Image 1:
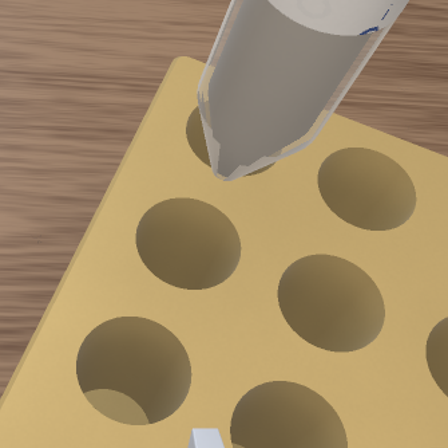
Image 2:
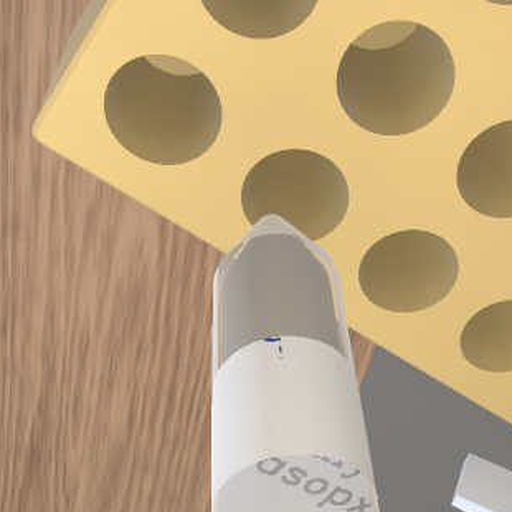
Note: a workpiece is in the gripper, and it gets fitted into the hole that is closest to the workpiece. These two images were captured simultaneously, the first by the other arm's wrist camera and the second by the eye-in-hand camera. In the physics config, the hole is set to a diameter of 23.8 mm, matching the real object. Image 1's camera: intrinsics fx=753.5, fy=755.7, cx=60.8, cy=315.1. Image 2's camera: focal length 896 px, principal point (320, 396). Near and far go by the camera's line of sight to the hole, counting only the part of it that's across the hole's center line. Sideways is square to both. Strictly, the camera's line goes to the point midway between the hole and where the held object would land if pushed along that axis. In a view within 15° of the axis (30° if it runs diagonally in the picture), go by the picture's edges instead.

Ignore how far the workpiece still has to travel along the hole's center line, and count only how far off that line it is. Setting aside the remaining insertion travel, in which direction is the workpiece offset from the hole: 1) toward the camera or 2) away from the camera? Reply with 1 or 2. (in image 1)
2

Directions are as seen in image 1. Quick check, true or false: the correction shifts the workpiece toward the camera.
True

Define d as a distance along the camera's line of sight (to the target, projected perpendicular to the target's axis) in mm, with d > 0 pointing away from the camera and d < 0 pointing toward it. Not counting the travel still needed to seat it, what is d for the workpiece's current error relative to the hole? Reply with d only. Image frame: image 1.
7.0

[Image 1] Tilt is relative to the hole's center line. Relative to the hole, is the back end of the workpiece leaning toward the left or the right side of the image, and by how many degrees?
Toward the right side, 2.2 degrees

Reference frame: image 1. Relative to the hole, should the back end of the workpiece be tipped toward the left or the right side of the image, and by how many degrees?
Toward the left side, 2.2 degrees

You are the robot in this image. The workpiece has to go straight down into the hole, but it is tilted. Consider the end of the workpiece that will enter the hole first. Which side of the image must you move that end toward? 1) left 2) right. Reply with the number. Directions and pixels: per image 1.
2

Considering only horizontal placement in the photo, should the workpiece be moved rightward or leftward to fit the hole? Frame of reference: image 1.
It should be moved leftward.

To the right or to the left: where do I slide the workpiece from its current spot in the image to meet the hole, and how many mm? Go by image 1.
To the left, 0.8 mm

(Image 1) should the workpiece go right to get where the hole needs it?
no

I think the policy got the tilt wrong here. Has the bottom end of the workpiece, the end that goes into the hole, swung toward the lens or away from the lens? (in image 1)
away

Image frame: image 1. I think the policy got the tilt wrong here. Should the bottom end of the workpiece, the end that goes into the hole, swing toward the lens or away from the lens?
toward

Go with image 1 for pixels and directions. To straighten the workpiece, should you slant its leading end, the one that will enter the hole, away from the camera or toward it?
toward
